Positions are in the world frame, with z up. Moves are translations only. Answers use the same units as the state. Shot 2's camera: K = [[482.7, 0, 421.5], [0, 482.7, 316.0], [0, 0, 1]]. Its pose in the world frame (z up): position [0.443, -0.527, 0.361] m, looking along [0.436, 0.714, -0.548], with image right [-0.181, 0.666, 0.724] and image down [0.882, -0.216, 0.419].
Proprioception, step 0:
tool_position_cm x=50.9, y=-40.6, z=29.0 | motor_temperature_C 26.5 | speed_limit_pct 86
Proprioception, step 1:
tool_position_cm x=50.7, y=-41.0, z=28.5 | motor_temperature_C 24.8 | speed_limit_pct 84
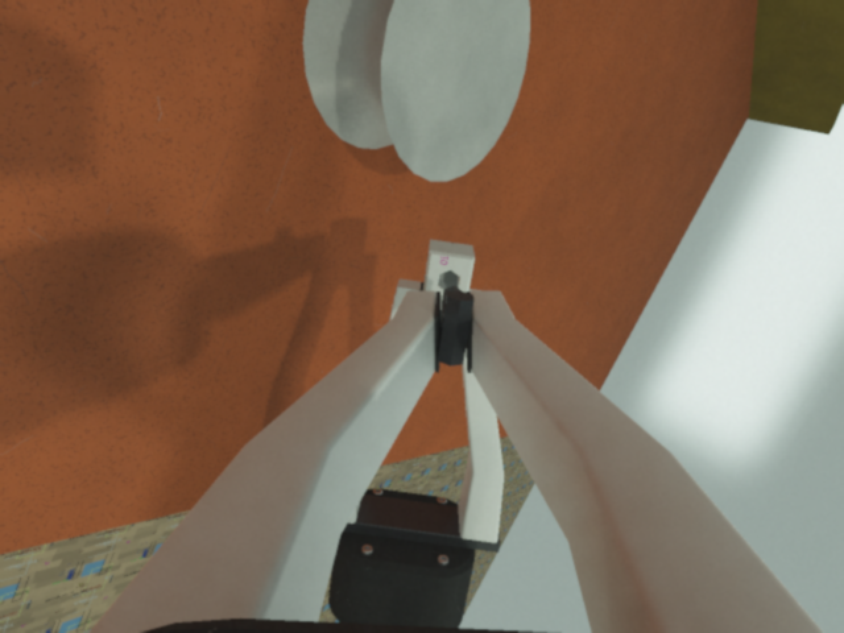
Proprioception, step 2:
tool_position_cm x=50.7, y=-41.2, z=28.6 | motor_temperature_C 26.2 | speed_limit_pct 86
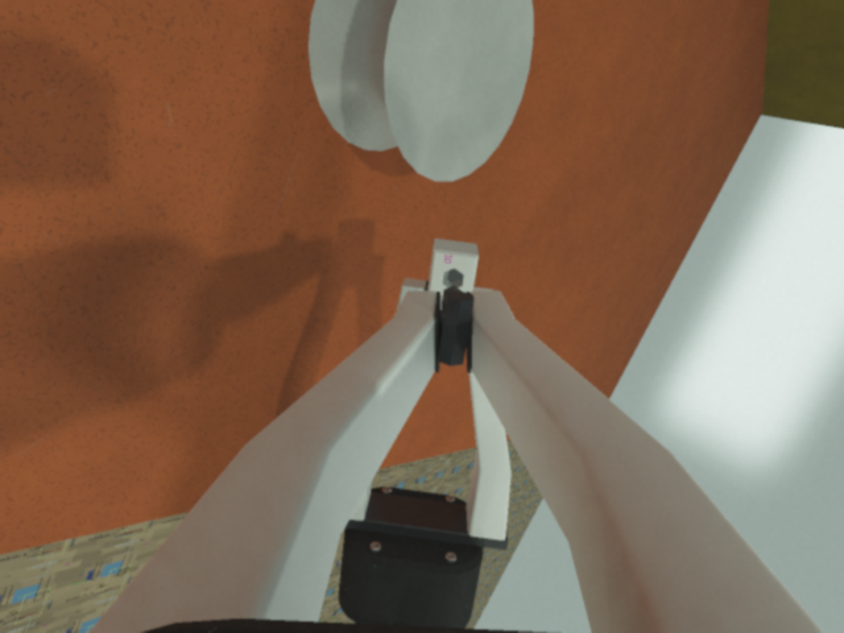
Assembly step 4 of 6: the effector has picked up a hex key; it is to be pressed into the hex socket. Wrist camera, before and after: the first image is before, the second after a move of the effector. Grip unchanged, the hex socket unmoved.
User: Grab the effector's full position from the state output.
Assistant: x=50.7, y=-41.2, z=28.6
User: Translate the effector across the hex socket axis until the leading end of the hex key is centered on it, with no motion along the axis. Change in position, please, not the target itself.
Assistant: x=0.0, y=0.0, z=0.0
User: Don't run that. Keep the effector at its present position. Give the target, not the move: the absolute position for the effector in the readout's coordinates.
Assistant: x=50.7, y=-41.2, z=28.6
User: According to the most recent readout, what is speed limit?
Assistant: 86%
